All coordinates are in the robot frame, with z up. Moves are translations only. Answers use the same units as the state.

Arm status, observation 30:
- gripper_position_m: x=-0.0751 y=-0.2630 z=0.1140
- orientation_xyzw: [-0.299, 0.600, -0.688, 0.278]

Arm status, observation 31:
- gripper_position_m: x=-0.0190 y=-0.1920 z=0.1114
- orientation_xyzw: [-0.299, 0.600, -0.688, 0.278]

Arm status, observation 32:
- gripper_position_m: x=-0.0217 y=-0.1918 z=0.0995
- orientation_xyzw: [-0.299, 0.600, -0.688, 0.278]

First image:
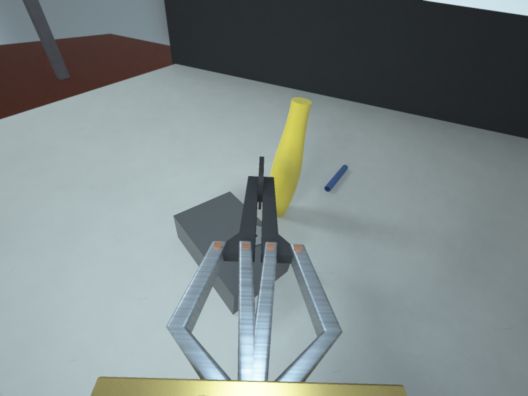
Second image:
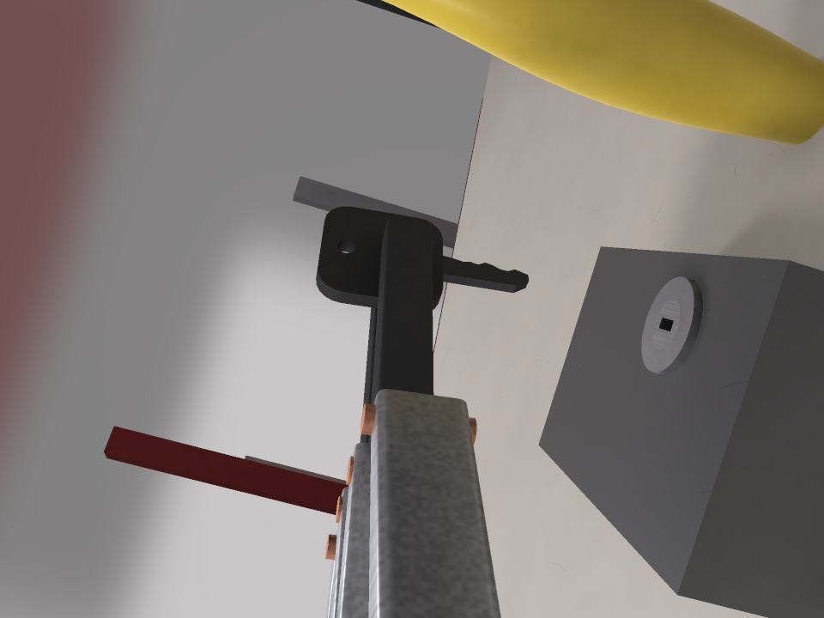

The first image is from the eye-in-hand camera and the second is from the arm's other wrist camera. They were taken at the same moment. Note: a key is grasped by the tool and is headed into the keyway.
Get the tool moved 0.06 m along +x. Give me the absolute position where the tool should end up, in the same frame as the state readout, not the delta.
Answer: x=0.0383 y=-0.1918 z=0.0995

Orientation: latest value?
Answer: [-0.299, 0.600, -0.688, 0.278]

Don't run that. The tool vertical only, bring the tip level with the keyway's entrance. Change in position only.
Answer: x=0.0000 y=0.0000 z=-0.0350
